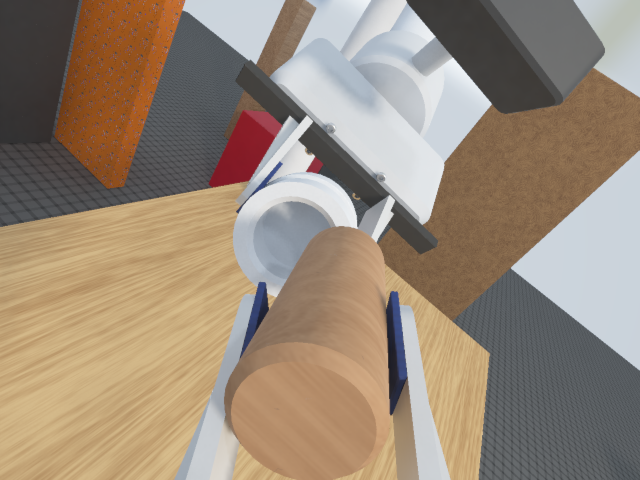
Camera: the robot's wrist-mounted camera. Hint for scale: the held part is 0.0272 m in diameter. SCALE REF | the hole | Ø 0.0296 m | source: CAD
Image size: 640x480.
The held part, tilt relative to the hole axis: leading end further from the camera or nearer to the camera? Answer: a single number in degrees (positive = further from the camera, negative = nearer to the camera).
-5
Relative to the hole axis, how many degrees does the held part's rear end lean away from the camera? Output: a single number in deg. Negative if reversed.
+5
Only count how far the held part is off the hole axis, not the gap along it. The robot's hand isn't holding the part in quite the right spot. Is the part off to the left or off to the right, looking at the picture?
It's off to the right.
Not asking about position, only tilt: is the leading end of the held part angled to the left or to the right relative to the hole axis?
right
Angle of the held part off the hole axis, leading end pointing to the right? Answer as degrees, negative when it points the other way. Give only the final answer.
+2
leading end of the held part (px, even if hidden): x=343, y=263
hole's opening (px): x=292, y=243
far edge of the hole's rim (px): x=279, y=279
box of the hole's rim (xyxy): [252, 202, 333, 282]
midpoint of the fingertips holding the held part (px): x=326, y=308
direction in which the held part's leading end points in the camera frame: [0.15, -0.30, 0.94]
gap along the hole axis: 8.2 mm
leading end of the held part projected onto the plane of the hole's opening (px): x=344, y=256
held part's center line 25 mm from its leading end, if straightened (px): x=340, y=291
